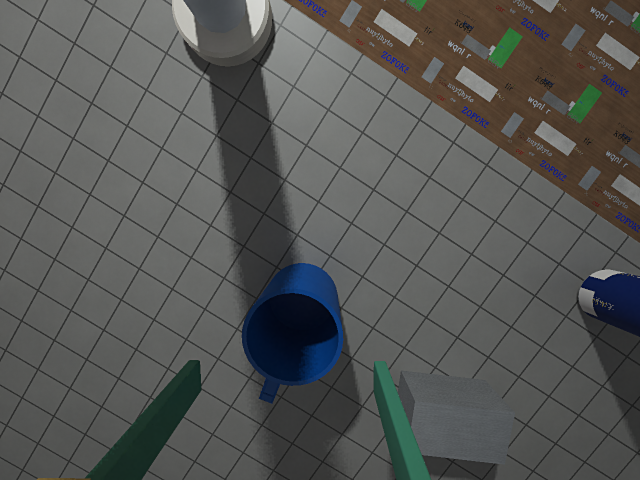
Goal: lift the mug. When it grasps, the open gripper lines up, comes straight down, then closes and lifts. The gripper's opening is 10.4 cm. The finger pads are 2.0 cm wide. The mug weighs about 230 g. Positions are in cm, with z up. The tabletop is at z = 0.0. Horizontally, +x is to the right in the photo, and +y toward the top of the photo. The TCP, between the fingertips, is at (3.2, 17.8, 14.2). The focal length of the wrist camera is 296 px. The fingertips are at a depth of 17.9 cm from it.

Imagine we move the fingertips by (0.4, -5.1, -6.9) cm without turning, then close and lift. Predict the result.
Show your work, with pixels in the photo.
Open fingertips: (241, 385) and (363, 386)
Their height above the table: 7.3 cm
Way in: clear.
The fingers overlap it by 1.3 cm from their tips.
Width at the pads: 1.2 cm
Once gripped, the pads press on it head-on.
Weight: about 230 g
Center of mass: (296, 317), 5.2 cm horizontally from the middle of where it's gripped
The pads can hold that.
Answer: It's held firmly, and lifts cleanly.
